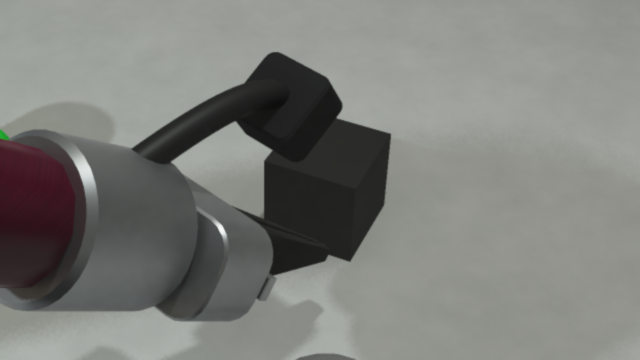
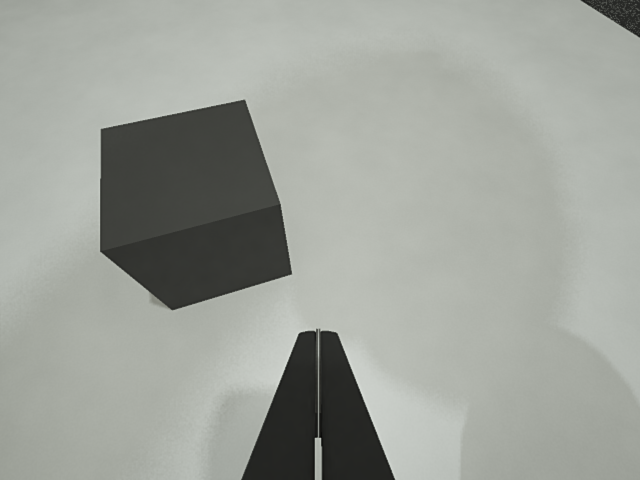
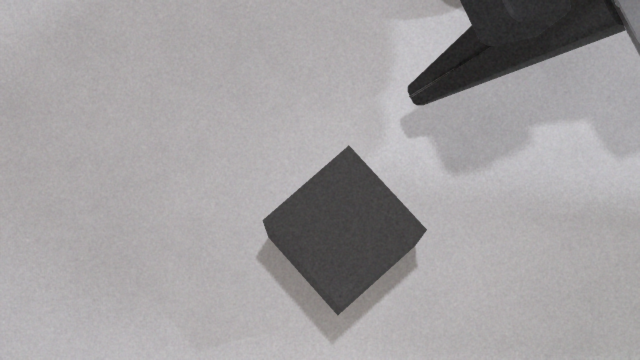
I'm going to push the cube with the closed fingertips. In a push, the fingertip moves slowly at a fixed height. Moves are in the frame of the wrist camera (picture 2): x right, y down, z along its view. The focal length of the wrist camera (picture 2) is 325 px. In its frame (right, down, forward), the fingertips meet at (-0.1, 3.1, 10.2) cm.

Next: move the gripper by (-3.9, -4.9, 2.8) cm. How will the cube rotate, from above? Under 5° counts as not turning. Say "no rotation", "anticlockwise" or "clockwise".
anticlockwise

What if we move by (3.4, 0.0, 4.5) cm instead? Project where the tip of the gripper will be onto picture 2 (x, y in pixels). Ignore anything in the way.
(393, 308)

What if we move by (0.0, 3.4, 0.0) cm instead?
(318, 447)

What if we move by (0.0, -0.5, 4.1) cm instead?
(318, 299)
